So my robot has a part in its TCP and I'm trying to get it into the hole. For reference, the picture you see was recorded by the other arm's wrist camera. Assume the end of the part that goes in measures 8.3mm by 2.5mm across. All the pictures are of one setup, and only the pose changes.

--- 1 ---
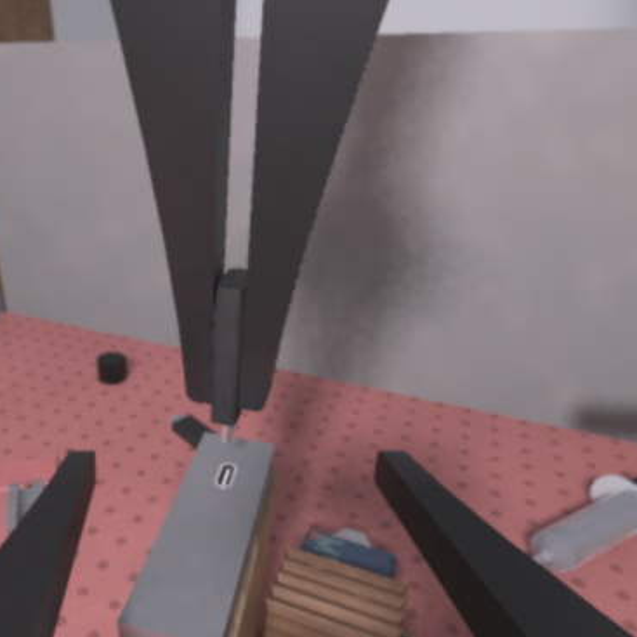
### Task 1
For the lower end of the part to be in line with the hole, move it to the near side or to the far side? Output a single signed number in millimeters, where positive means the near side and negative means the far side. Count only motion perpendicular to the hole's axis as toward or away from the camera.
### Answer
0
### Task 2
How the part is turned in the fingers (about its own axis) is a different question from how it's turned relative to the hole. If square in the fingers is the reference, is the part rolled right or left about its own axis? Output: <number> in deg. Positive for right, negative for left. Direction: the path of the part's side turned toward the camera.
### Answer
0
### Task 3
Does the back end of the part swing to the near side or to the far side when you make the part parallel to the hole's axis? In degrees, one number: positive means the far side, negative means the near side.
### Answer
0
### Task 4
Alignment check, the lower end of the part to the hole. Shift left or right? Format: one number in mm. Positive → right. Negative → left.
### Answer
0
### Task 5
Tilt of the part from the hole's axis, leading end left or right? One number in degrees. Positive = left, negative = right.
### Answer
0
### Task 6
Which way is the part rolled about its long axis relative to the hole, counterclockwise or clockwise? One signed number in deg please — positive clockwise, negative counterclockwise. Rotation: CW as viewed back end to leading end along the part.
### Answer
0
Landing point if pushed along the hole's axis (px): [225, 475]
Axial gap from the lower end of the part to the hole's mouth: 13 mm

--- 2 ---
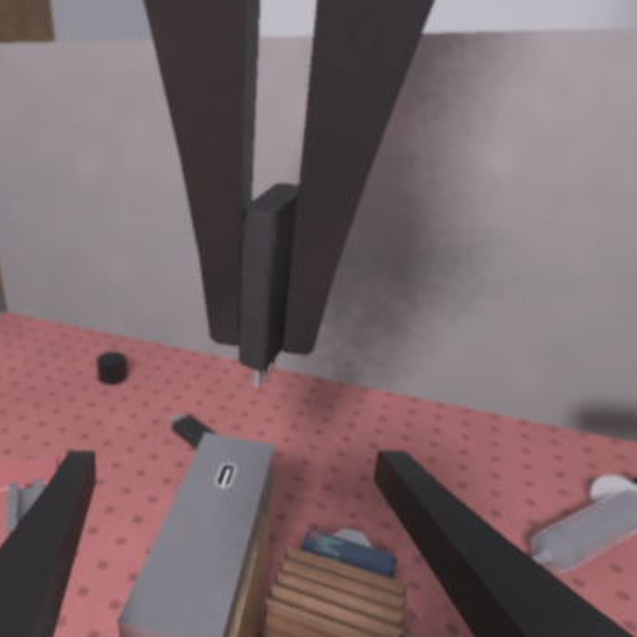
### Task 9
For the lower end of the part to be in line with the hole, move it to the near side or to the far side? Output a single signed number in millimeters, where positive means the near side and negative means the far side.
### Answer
-4
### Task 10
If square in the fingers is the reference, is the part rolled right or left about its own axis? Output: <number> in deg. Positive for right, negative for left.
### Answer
-17
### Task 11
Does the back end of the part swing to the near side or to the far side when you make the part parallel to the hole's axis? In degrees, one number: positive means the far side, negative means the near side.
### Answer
10
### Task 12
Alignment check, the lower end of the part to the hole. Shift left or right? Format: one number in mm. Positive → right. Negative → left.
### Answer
-7
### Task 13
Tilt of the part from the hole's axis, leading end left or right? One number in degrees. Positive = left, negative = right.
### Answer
-1
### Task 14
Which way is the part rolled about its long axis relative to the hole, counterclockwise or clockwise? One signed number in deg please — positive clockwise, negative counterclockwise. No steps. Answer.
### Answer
17
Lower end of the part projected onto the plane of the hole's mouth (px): [253, 486]
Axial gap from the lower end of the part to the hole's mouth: 32 mm

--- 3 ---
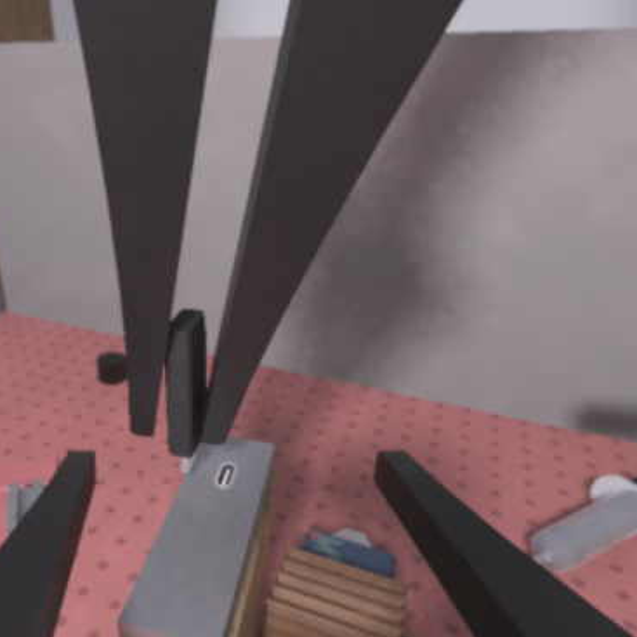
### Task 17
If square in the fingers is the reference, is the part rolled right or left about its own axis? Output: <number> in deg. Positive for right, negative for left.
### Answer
-17
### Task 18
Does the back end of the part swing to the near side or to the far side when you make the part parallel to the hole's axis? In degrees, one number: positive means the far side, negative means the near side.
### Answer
-1
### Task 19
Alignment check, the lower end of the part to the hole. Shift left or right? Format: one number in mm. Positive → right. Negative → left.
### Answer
10
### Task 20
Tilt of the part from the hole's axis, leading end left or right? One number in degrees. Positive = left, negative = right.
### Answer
-1
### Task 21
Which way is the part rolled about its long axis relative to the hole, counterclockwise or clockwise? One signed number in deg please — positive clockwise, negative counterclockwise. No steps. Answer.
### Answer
1
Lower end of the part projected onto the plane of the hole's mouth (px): [188, 475]
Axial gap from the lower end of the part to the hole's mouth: 4 mm

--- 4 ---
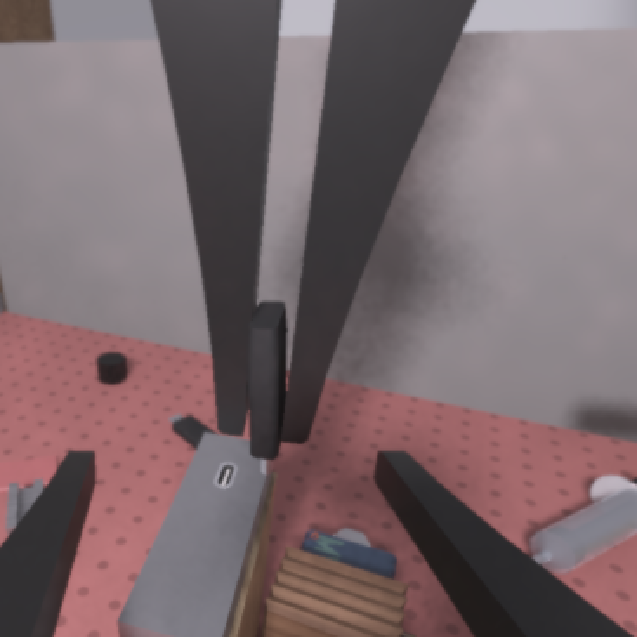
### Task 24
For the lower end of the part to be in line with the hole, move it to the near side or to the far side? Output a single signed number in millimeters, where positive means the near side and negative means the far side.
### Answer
-5
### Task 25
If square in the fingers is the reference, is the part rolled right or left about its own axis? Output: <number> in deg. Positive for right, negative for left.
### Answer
-5
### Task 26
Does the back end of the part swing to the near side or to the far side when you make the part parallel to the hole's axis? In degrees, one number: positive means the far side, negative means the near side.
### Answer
3
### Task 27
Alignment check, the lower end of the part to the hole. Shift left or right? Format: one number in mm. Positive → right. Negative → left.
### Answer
-10
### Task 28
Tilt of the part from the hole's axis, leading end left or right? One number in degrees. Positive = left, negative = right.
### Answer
-5
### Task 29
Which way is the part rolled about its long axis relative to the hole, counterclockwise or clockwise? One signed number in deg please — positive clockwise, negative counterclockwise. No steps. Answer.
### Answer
1
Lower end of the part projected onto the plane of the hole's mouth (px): [265, 490]
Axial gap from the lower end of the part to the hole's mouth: 9 mm

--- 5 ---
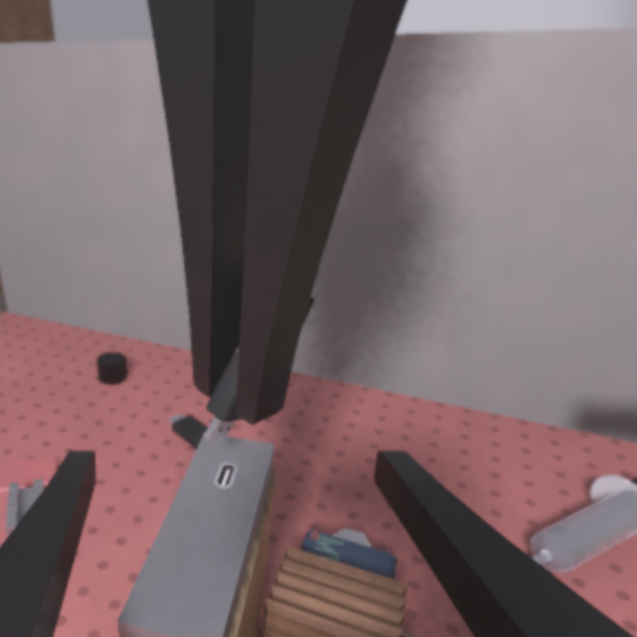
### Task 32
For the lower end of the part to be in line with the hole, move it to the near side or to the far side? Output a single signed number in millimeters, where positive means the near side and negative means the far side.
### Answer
-2
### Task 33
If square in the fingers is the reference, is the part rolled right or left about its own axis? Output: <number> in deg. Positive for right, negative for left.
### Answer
12
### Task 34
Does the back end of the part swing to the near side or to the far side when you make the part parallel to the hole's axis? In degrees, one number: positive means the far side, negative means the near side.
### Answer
-13
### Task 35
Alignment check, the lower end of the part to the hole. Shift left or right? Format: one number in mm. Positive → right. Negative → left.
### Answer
3
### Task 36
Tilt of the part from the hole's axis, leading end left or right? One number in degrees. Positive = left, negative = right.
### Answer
25
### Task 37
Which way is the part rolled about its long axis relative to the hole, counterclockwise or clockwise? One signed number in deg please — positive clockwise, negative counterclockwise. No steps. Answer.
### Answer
25
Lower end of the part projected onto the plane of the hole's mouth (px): [213, 479]
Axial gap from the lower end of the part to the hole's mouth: 13 mm

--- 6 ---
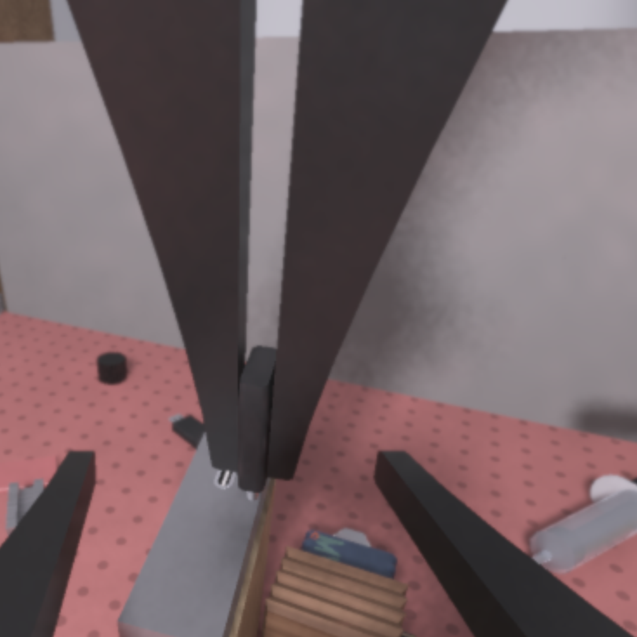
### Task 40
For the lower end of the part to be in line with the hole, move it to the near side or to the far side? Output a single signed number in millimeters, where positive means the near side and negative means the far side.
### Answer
-5
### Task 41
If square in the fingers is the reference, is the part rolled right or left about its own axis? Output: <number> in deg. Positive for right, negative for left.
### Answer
-3
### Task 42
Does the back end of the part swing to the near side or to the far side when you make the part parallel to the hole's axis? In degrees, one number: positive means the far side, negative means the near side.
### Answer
11
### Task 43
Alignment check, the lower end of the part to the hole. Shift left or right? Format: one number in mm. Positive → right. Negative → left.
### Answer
-8
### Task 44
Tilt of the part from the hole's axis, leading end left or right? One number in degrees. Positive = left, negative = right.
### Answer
-2
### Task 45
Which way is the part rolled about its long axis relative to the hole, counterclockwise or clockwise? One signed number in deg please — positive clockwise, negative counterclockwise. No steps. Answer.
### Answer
1
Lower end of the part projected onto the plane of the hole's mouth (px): [255, 490]
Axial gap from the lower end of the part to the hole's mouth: 1 mm

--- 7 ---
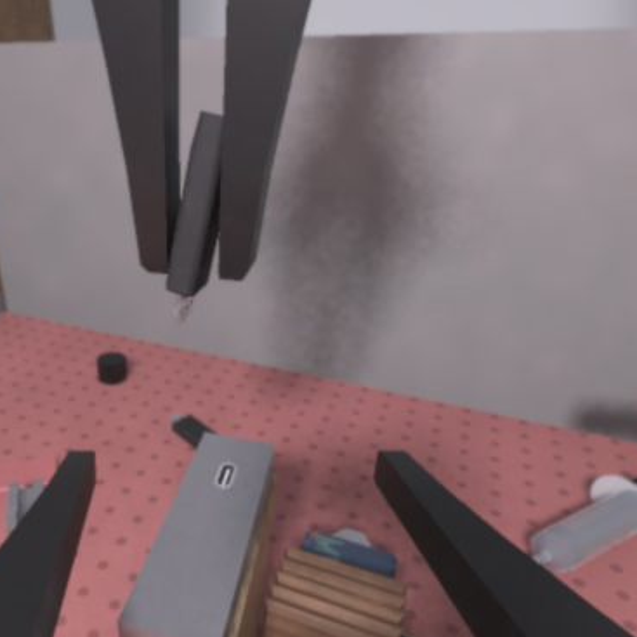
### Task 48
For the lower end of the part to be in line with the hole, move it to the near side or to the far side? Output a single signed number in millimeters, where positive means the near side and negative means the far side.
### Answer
1
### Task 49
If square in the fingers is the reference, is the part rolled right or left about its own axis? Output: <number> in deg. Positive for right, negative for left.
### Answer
1
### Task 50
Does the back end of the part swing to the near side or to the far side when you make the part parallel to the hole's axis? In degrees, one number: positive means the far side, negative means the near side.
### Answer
-4
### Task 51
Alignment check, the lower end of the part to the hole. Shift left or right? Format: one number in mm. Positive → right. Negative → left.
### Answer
11
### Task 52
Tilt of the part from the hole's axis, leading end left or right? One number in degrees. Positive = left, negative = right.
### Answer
11
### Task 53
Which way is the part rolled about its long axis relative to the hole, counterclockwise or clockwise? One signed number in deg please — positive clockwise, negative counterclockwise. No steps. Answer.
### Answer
0
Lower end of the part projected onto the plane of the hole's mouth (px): [182, 471]
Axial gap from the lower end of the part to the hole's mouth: 43 mm

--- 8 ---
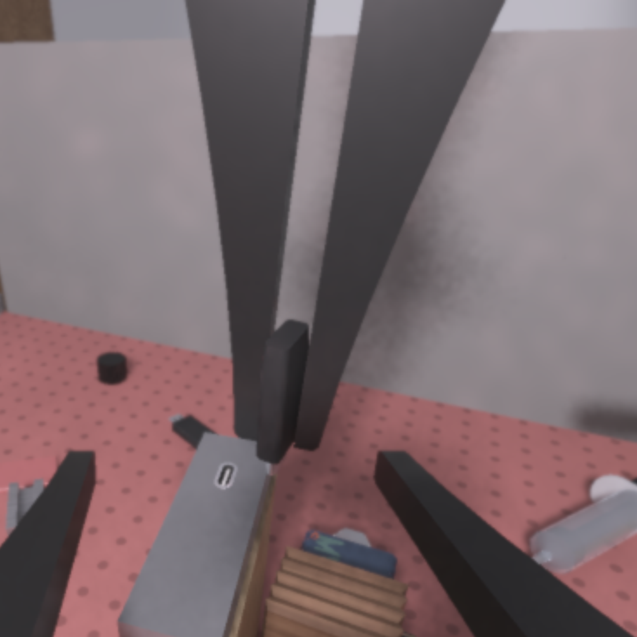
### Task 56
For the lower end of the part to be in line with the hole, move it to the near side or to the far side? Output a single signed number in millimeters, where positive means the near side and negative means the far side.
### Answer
3
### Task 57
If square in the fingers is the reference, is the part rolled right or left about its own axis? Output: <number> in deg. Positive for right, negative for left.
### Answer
-16
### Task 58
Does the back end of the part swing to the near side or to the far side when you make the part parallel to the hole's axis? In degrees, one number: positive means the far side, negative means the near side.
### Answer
6
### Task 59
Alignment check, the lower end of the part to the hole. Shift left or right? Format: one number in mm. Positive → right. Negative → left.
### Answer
-13
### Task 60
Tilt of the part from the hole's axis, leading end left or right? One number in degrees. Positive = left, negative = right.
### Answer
-2
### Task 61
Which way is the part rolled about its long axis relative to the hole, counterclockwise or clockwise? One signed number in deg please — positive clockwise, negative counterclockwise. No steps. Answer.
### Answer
16
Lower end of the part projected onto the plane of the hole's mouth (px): [275, 471]
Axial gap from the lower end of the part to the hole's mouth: 2 mm
